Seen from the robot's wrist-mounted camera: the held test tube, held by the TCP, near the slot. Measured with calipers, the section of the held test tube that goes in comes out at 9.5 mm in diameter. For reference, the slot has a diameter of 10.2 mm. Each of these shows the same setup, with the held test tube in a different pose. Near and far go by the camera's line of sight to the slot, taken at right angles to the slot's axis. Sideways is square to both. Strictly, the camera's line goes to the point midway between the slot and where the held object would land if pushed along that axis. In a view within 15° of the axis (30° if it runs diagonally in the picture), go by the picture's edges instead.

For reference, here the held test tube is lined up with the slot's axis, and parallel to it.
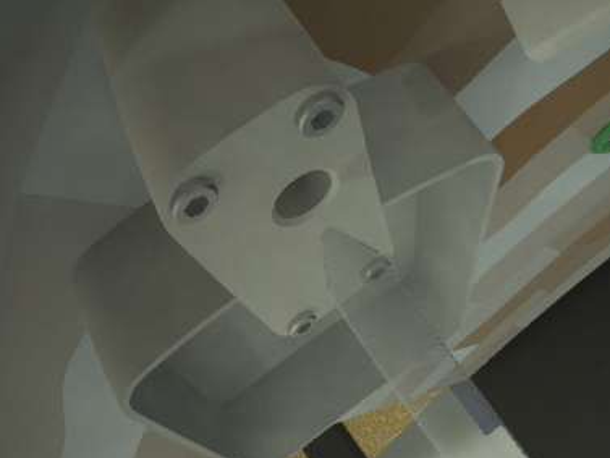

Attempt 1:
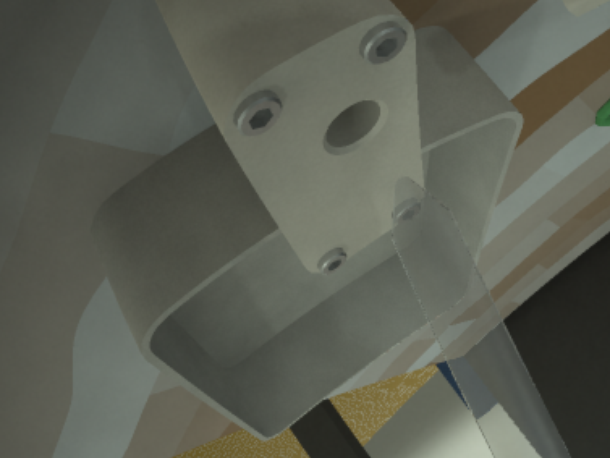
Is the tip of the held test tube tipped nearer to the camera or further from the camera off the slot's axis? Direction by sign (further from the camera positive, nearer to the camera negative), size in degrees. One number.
2.1

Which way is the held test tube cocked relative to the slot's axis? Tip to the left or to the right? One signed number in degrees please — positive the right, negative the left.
10.6

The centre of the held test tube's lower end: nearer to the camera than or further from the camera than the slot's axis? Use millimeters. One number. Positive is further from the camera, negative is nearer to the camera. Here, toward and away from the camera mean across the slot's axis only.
-2.3
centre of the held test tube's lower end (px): (402,181)
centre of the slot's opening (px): (355,127)
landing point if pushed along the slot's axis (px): (355,117)

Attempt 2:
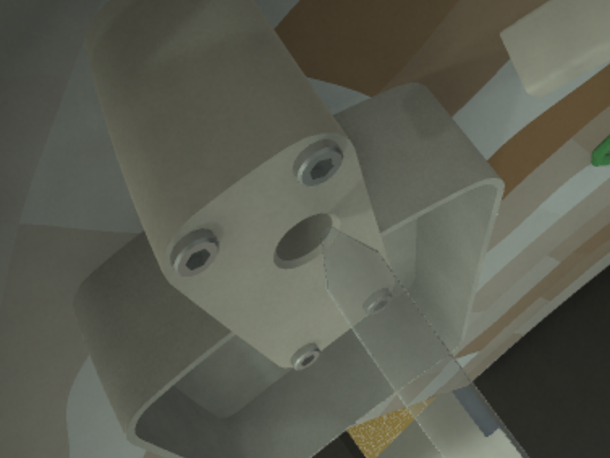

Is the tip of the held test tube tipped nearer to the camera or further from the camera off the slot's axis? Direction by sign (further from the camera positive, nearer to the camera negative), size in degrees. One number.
0.0

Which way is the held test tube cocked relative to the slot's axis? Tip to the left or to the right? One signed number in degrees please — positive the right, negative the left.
0.0

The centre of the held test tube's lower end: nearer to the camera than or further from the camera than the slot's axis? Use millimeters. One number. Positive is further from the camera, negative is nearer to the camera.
-2.2
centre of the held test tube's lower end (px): (327,232)
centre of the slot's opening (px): (307,241)
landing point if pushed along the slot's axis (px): (321,222)

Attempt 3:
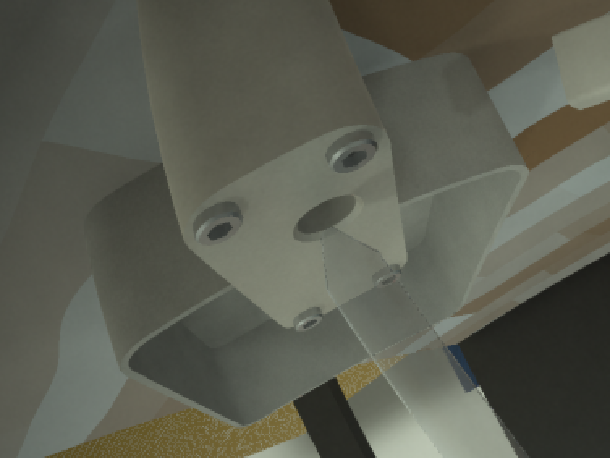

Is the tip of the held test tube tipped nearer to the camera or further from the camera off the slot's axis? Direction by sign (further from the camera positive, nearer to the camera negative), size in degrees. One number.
5.9

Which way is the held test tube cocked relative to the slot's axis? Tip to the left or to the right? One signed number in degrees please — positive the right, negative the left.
-8.1

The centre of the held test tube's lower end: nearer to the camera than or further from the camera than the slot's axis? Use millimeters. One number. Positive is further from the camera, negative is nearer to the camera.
-1.8
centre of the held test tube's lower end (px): (327,232)
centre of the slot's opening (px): (328,219)
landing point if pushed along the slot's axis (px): (321,217)

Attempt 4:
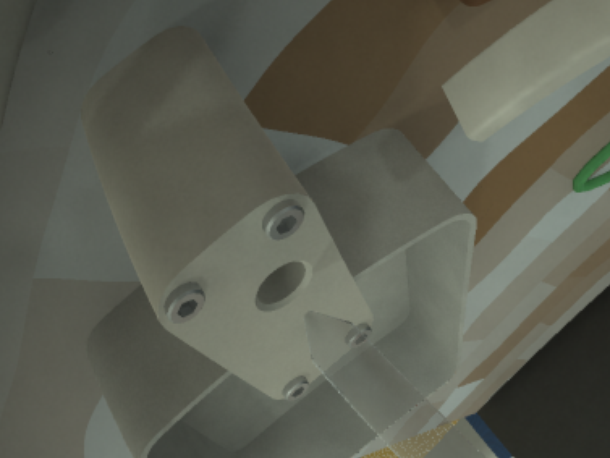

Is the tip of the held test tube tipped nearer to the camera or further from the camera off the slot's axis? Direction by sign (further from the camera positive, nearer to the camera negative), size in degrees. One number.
10.1

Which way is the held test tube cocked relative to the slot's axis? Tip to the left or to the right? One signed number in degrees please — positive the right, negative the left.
-5.1

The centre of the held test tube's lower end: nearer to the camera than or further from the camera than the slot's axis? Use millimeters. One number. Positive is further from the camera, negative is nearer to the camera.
1.9
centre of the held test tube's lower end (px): (309,316)
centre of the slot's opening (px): (284,286)
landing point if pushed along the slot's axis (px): (290,288)

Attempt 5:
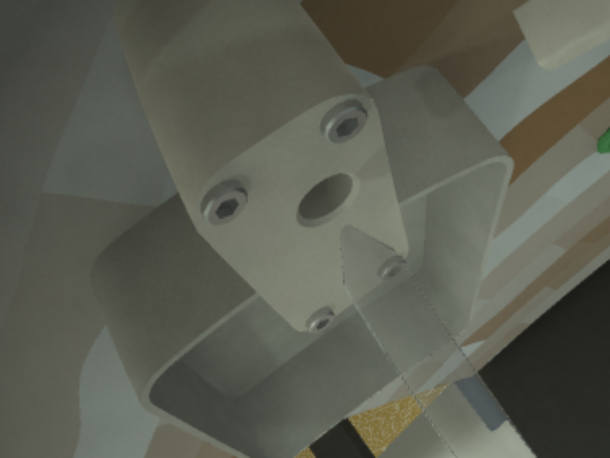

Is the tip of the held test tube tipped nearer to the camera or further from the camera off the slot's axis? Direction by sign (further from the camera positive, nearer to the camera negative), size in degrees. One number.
2.4

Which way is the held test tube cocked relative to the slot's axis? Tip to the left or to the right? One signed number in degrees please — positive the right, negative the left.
1.9

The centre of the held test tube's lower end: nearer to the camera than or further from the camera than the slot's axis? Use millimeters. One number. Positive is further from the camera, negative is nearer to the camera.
-1.5
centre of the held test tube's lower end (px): (345,230)
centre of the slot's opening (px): (328,200)
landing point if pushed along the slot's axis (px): (324,197)

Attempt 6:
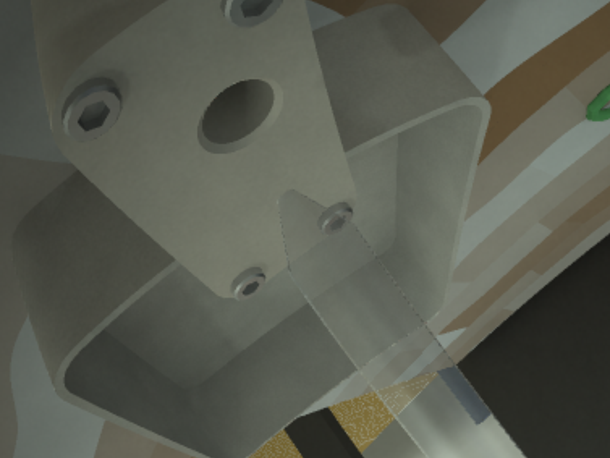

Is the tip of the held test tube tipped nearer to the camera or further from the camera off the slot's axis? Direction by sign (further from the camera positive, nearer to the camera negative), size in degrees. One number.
-14.4

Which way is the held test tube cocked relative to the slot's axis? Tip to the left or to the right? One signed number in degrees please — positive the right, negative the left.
-1.3

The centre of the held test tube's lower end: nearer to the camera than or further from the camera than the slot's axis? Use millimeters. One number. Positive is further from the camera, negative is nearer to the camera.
1.6
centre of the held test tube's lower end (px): (285,195)
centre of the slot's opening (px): (240,116)
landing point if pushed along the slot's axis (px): (243,124)

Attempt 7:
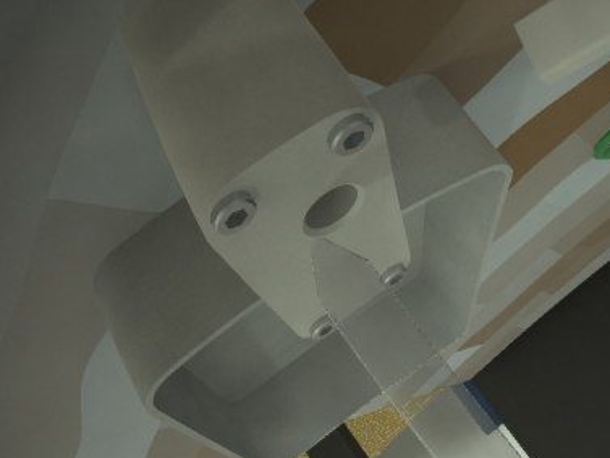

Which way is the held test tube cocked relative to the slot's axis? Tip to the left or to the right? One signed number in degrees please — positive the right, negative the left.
-1.7

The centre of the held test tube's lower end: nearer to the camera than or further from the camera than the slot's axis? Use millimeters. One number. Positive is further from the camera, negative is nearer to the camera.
-6.6
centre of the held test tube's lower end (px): (317,242)
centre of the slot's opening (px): (333,210)
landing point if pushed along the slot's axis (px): (297,211)
